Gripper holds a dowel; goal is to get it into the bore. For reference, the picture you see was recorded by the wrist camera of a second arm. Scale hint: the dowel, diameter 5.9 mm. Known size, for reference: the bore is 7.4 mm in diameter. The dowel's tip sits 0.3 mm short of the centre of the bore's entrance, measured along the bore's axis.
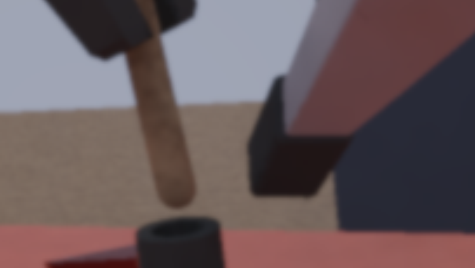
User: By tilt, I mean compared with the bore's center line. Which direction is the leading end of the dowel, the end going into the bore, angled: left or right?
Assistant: right

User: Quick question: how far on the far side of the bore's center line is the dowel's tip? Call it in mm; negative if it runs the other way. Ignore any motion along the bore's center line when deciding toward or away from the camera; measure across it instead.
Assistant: 9.3

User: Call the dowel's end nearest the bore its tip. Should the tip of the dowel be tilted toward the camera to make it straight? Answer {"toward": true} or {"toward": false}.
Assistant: {"toward": false}

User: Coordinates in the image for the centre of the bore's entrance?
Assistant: (177, 228)

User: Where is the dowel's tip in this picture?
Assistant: (180, 208)

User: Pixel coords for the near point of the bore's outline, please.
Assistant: (178, 236)

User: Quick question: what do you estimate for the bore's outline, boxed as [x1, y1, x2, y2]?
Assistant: [150, 220, 204, 237]

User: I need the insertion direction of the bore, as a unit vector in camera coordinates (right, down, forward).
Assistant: [0.14, 0.96, 0.22]

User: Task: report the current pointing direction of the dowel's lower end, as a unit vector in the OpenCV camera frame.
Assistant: [0.23, 0.97, 0.06]

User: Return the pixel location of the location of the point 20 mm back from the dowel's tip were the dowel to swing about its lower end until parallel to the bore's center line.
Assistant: (163, 73)

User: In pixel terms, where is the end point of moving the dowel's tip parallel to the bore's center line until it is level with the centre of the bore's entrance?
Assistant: (181, 210)

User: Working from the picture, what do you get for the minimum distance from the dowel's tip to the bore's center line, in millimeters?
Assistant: 9.3 mm
